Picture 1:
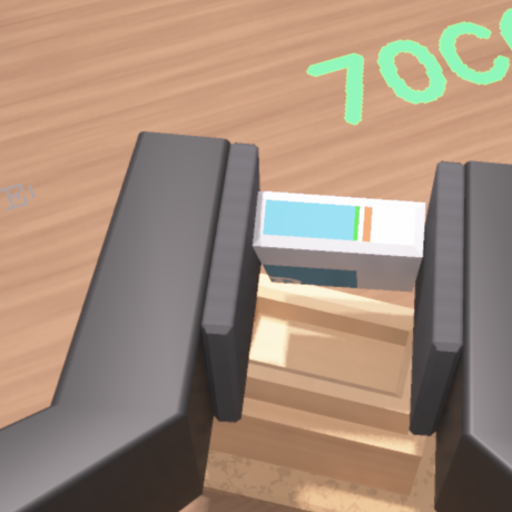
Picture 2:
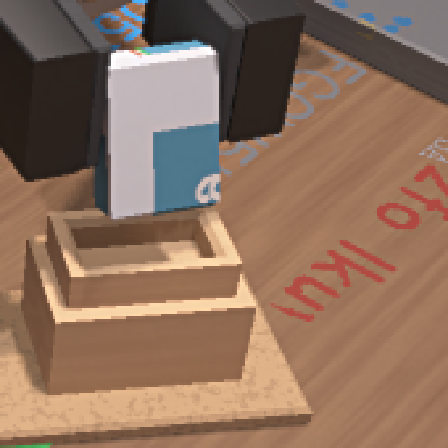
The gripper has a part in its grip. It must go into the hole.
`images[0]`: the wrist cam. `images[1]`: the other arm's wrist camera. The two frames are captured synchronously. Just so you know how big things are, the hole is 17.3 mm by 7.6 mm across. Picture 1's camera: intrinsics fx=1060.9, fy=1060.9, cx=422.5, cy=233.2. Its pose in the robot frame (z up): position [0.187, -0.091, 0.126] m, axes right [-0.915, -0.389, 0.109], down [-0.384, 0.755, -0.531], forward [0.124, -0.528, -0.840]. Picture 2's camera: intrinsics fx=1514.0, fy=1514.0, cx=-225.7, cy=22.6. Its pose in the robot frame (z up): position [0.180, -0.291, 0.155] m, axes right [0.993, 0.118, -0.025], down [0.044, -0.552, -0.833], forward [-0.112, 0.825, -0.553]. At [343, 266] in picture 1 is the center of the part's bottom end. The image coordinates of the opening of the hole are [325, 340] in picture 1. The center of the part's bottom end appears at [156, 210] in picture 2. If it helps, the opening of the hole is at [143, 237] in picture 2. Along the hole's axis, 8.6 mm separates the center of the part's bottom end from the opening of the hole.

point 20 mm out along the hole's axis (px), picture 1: [332, 243]
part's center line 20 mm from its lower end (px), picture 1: [339, 223]
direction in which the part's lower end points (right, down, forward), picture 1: [-0.05, 0.21, 0.98]
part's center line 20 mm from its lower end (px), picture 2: [154, 54]
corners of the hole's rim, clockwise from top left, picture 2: [70, 223], [199, 213], [218, 252], [85, 262]
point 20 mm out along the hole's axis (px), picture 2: [161, 114]
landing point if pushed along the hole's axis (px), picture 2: [149, 261]
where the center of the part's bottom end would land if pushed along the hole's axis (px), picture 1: [340, 305]
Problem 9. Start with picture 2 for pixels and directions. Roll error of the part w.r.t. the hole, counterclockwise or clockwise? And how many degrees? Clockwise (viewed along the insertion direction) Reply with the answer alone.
counterclockwise, 10 degrees
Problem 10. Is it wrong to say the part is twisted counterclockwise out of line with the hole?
No
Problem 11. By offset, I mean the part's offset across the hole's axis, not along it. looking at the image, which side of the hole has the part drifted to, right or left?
right
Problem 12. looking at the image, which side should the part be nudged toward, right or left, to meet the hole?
left
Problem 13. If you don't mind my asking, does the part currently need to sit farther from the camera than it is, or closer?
farther
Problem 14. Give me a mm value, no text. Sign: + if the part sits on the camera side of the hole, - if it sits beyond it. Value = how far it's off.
4
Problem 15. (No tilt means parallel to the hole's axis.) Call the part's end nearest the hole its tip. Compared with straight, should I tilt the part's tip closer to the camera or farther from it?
Farther from the camera.
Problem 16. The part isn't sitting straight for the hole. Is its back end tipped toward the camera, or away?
Away
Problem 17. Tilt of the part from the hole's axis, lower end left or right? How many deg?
right, 8 degrees
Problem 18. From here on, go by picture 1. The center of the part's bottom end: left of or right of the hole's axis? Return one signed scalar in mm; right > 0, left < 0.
1
